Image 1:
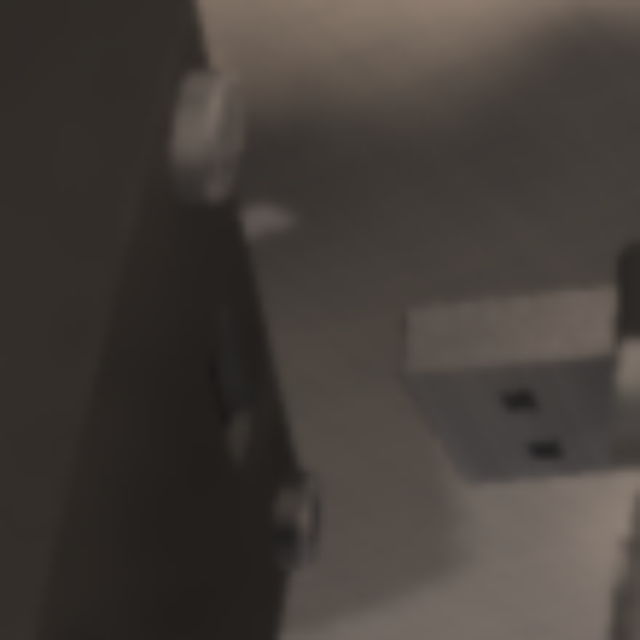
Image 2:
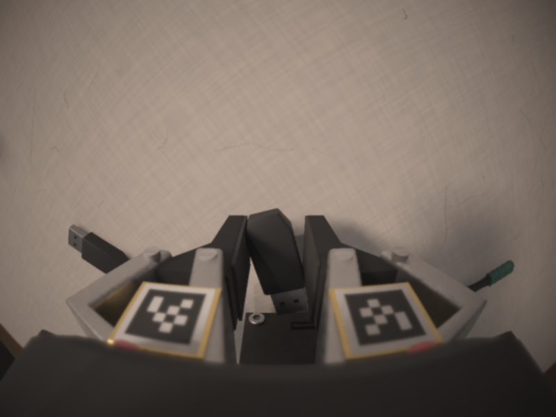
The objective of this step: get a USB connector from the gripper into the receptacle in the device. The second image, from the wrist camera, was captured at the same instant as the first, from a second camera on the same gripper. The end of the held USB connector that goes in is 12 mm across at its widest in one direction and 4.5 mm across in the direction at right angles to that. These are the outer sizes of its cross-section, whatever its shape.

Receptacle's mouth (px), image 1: (231, 392)
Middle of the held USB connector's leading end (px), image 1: (436, 400)
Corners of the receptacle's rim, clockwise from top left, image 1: (224, 300), (252, 410), (239, 477), (208, 371)
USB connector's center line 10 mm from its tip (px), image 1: (611, 383)
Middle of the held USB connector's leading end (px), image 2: (292, 309)
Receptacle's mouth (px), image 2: (304, 325)
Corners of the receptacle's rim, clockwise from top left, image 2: (290, 321), (318, 321), (319, 328), (290, 329)
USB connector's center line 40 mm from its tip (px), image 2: (263, 214)
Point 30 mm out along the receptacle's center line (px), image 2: (310, 269)
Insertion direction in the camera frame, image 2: [0.00, 0.93, 0.37]
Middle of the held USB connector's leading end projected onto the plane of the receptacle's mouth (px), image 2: (291, 330)
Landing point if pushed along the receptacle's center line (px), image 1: (208, 379)
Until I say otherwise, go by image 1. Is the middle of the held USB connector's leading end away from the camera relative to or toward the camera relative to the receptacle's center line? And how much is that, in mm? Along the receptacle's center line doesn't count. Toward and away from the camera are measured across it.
Toward, 6 mm
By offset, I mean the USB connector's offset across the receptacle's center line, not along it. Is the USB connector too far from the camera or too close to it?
Too close to the camera, by 6 mm.
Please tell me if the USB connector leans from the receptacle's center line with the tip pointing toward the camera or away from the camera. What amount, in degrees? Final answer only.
Away, 11°
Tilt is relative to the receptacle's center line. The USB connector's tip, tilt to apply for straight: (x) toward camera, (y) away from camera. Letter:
x
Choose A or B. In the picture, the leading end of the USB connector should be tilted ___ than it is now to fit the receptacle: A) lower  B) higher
B
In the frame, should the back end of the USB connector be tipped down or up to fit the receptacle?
down
